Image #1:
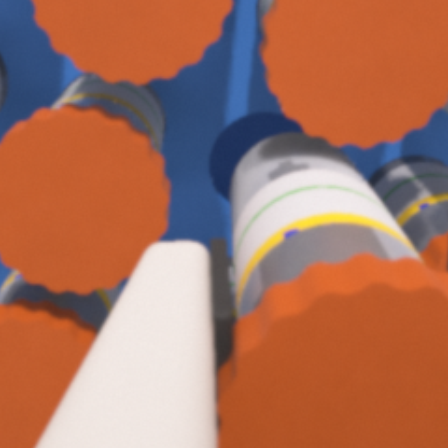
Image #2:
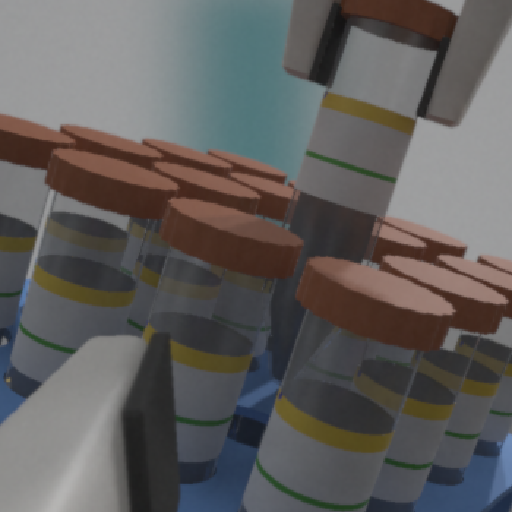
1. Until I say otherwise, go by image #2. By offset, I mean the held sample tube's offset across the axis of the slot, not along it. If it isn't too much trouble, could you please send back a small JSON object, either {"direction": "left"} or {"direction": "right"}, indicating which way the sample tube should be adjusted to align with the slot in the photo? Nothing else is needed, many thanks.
{"direction": "left"}

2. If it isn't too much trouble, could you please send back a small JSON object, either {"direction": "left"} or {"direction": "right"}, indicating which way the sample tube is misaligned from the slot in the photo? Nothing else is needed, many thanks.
{"direction": "right"}

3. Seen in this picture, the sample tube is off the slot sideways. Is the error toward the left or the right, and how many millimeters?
Toward the right, 3.4 mm

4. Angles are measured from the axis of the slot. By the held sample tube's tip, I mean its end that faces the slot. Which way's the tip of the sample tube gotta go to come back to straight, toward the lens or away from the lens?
Away

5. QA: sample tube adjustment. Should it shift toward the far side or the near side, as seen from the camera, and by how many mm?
Near side, 2.4 mm
